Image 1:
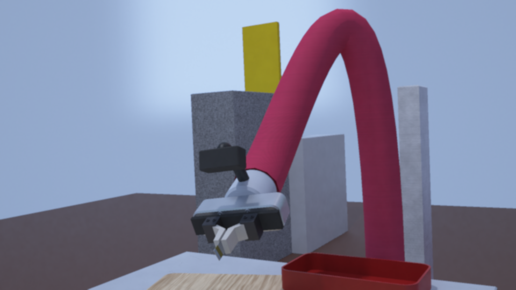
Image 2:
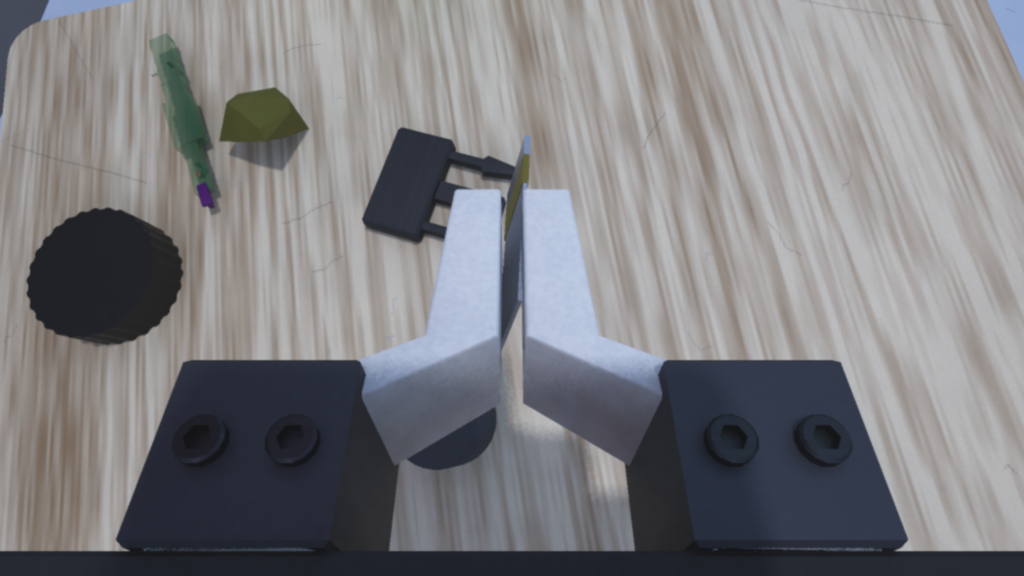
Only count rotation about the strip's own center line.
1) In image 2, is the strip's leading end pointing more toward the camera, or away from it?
away
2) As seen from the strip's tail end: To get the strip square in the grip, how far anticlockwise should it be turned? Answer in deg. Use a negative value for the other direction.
12
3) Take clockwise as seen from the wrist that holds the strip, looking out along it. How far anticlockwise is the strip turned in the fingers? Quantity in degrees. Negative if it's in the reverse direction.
-12
